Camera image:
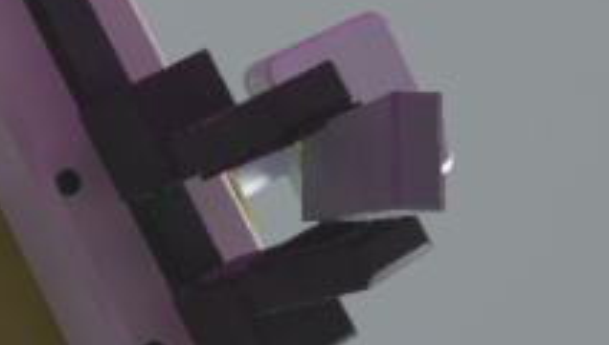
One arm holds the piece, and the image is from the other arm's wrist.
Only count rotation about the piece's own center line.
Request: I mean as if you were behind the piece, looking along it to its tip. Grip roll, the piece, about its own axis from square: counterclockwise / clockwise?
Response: Counterclockwise
